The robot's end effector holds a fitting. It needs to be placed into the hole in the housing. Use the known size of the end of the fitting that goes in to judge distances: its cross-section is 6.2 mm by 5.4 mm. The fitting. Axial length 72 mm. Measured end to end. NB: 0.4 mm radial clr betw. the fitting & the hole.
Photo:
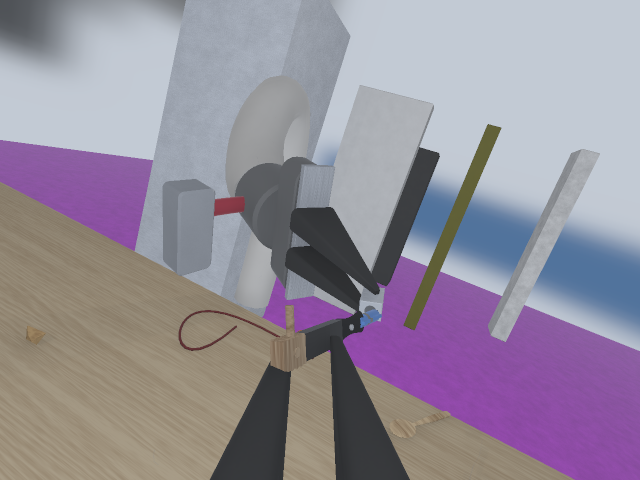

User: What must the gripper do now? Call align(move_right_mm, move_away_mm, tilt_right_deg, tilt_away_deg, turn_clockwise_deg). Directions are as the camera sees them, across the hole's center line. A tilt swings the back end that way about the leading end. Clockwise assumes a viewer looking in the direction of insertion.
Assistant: align(-2.5, 8.2, 21, 10, 12)
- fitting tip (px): (374, 315)
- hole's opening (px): (370, 311)
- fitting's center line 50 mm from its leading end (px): (317, 339)
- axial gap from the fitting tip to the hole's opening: 20.5 mm
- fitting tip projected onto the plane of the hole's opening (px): (377, 298)
